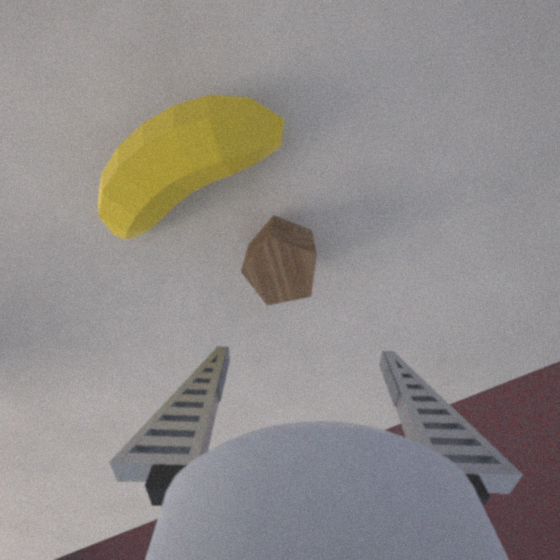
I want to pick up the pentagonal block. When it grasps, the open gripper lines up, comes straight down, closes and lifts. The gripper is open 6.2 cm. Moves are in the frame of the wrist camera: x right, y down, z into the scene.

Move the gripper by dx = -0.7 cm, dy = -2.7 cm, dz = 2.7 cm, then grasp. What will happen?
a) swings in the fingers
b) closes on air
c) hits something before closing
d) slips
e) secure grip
e

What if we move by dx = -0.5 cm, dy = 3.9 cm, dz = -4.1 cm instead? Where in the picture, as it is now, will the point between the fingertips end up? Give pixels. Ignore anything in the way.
[297, 531]

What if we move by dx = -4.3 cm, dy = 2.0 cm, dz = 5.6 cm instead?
[224, 366]

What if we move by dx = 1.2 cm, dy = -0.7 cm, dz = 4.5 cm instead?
[319, 322]

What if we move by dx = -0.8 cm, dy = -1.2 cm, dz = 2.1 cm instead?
[285, 320]

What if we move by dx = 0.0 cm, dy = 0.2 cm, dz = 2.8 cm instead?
[300, 344]

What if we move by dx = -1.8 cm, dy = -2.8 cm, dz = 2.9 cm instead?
[263, 285]

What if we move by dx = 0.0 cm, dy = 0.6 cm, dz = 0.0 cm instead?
[304, 370]

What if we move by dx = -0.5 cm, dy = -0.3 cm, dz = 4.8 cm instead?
[289, 330]
